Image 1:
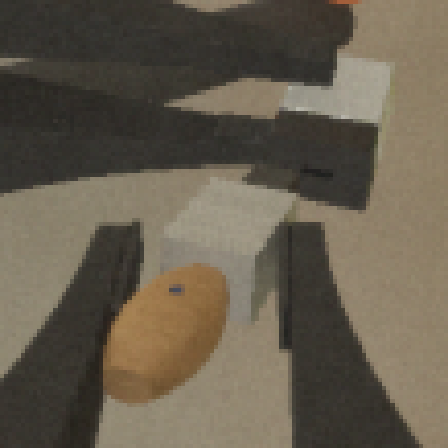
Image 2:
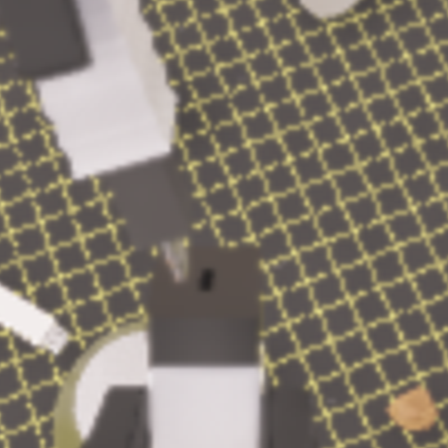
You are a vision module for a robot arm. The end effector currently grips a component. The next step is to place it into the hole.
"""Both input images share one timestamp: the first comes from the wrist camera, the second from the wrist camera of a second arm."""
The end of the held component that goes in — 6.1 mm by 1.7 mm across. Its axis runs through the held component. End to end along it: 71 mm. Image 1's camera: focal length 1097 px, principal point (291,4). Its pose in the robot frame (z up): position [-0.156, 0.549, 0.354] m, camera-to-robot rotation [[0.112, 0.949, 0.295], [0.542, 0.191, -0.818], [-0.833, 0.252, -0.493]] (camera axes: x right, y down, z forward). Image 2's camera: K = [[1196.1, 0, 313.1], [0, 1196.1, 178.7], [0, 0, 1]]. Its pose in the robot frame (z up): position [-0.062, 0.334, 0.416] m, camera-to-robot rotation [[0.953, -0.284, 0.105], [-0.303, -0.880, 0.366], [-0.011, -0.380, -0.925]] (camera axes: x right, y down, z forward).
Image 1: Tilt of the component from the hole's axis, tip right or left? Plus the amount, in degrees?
Right, 7°

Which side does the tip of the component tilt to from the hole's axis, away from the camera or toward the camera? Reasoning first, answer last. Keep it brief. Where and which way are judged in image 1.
Tip at (287,171)
50 mm back along its center line: (188,303)
If it were straight, that would be at (205,388)
The difference has a component of 60.1 px toward the camera
At about 4.31 px/mm, that's 60.1 / 4.31 = 13.9 mm
Its tail end leans asin(13.9 / 50) = 16° that way, so its tip points away from the camera
So: Away

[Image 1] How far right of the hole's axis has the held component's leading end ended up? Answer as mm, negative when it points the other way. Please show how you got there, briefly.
Tip at (287,171), hole at (317,172)
Gap along the axis ≈ 4.4 mm
Pushed straight in, it lands at (292,156)
Its miss has a component of 28.5 px left
Scale that way ≈ 5.27 px/mm
Offset = 28.5 / 5.27 = 5.4 mm
So: -5.4

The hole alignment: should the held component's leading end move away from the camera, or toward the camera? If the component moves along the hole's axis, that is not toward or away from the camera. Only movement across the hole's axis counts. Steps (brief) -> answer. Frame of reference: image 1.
Image 1: tip at (287,171), hole at (317,172)
Image 2: tip at (182,269), hole at (206,279)
Let g be the gap along the axis, d the offset away from image 1's camera, and s the offset to the right in image 1
s ≈ -5.4 mm
In image 1 it looks 1.7 mm out along the axis: 0.68 g + 0.73 d + 0.01 s = 1.7
In image 2 it looks 1.5 mm out along the axis: 0.87 g - 0.15 d + 0.48 s = 1.5
Solving: g = 4.4 mm, d = -1.7 mm
So: Away

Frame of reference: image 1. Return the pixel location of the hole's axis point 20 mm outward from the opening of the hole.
(292,246)

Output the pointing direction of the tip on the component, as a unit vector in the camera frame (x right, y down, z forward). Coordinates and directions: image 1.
[0.28, -0.24, 0.93]

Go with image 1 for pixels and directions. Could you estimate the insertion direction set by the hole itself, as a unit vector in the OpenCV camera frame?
[0.24, -0.52, 0.82]

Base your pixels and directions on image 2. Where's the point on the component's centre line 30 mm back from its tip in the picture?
(101,74)

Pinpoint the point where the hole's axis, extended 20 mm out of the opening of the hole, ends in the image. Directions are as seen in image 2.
(203,149)

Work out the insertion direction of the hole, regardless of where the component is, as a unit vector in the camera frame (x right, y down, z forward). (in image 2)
[-0.02, 0.91, 0.42]

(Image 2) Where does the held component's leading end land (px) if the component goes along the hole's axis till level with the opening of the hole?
(183,297)
